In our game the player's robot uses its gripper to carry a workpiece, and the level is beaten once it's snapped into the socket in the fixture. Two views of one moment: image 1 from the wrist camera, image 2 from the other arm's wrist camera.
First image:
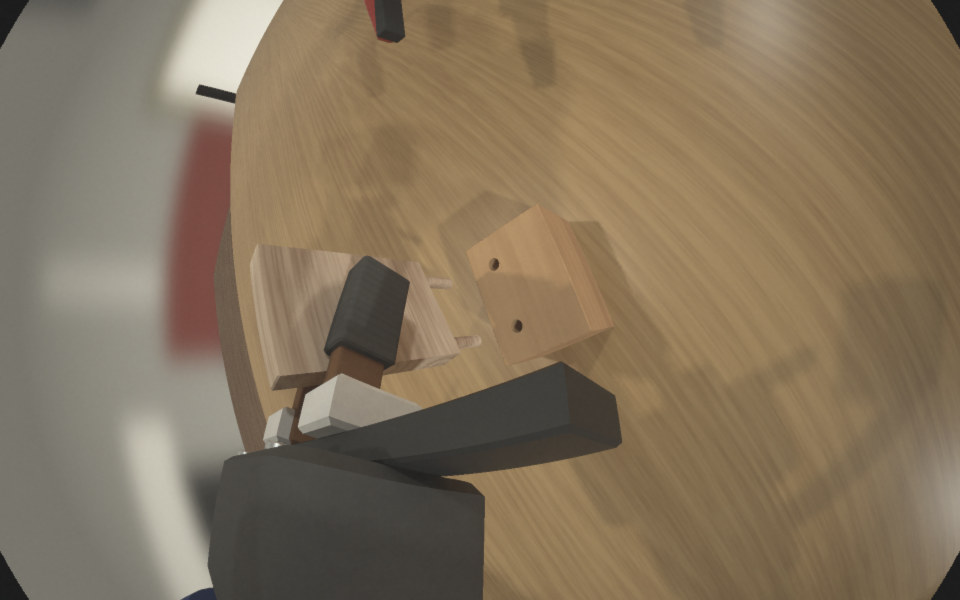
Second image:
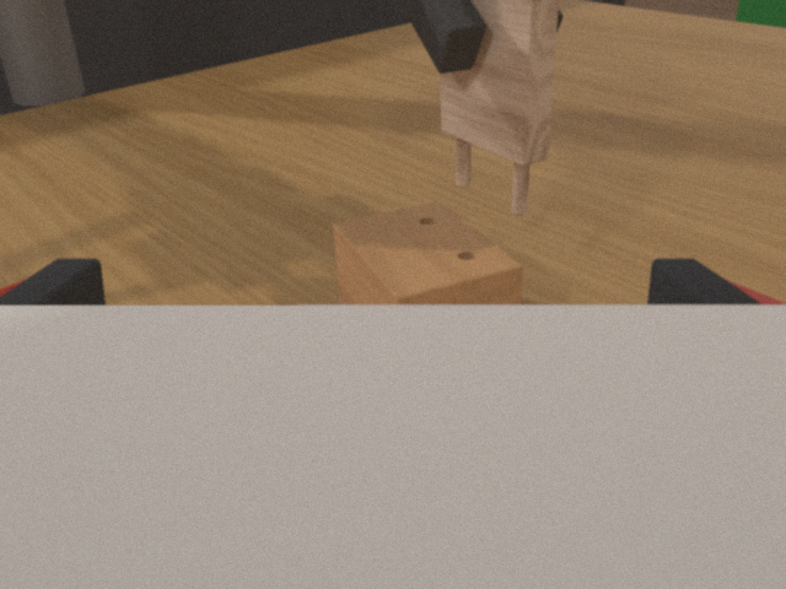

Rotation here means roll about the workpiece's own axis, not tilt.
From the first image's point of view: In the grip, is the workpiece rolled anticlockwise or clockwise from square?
anticlockwise
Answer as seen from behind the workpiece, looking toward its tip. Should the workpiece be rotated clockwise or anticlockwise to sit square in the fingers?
clockwise
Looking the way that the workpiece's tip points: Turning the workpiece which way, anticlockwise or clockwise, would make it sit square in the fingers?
clockwise
